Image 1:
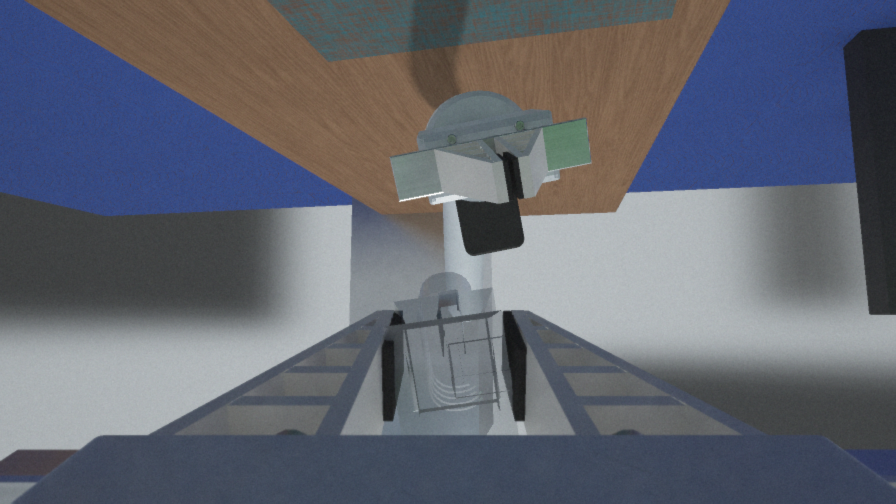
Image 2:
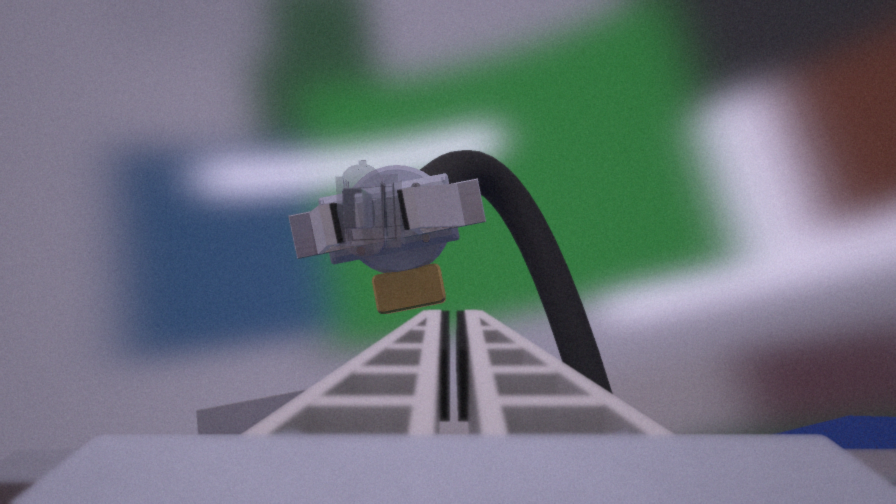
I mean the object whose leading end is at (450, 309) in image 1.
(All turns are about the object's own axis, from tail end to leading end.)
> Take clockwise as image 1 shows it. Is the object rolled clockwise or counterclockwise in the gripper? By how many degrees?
8.4° counterclockwise
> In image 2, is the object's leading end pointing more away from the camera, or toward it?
toward
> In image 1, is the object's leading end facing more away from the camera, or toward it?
away
